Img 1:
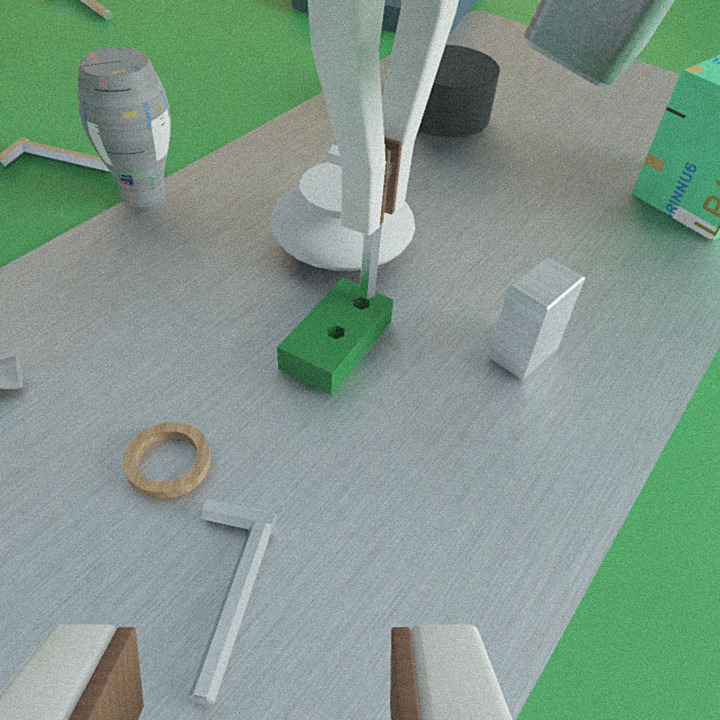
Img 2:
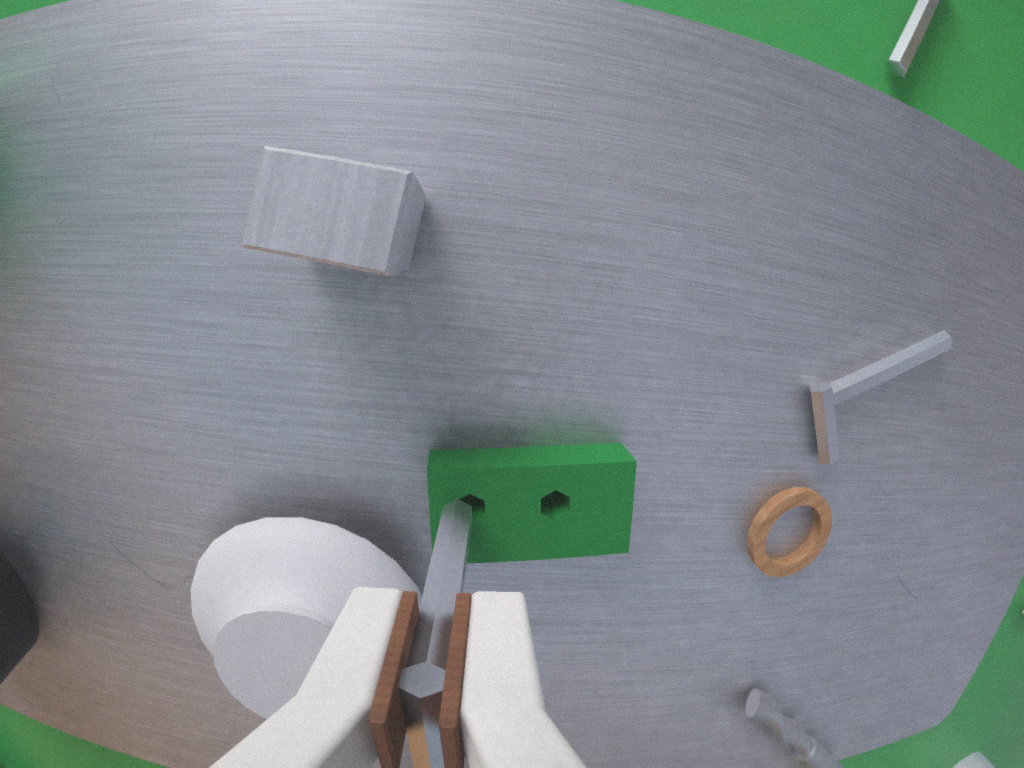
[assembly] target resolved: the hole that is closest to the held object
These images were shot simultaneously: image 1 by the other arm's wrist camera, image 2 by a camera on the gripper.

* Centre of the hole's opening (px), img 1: [361, 303]
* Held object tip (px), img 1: [366, 294]
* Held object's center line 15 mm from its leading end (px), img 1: [369, 261]
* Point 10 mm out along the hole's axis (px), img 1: [362, 283]
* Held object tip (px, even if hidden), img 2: [458, 512]
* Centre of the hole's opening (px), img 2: [470, 509]
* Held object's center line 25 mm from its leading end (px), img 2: [445, 582]
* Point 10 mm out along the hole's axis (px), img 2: [471, 531]
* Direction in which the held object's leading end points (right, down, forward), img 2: [0.00, -0.27, 0.96]
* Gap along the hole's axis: 2.9 mm
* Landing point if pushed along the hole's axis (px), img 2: [458, 506]
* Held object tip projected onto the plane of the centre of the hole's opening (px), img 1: [366, 300]
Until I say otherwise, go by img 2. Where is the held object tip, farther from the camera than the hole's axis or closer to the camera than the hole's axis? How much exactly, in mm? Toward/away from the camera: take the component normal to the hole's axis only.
0.7 mm closer
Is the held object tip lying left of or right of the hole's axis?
Left
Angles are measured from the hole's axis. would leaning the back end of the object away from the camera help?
no
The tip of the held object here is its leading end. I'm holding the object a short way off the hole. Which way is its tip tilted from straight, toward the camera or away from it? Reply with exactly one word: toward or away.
toward
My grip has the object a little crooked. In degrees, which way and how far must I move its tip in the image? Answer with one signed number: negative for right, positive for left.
6°
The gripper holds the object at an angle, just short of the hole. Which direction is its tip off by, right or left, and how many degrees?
Right, 6 degrees
